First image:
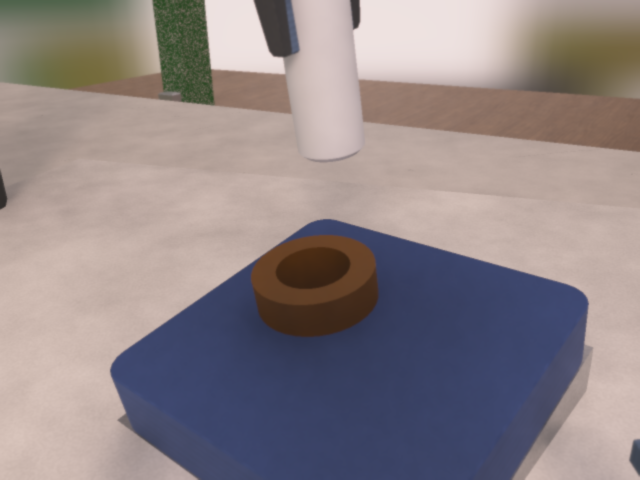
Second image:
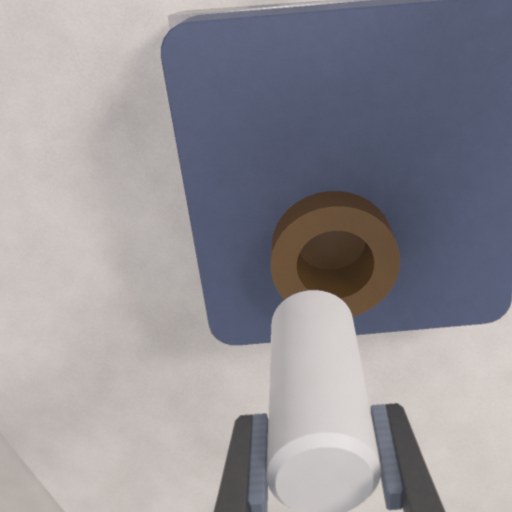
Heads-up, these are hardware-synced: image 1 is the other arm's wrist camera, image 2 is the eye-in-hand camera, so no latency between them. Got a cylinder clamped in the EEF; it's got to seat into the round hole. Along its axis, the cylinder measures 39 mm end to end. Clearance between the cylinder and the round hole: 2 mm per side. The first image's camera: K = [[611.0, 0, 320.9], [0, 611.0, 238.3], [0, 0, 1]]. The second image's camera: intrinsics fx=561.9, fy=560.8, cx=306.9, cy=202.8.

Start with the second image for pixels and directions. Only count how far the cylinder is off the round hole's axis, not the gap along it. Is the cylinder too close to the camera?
Yes.

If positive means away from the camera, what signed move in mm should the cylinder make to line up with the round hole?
+6 mm

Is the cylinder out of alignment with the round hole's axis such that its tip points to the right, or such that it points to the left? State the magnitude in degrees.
0°

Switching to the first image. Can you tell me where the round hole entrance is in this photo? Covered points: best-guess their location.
[312, 267]

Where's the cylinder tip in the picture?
[332, 150]

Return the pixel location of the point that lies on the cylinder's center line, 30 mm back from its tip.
[315, 27]

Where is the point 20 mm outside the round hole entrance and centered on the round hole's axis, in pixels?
[302, 202]

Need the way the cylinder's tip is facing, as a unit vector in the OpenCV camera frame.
[0.13, 0.86, 0.50]

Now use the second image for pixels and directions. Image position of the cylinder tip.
[312, 321]

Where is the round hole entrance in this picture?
[335, 265]

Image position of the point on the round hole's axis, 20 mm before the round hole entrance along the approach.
[342, 308]

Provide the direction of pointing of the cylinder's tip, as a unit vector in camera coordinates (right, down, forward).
[-0.04, -0.40, 0.91]

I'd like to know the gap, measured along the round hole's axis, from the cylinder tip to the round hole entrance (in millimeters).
33 mm

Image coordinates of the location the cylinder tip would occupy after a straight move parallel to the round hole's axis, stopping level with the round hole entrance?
[306, 247]

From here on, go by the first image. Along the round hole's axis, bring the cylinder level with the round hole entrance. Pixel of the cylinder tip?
[346, 259]

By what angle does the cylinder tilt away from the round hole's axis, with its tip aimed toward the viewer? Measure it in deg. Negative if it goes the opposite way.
0
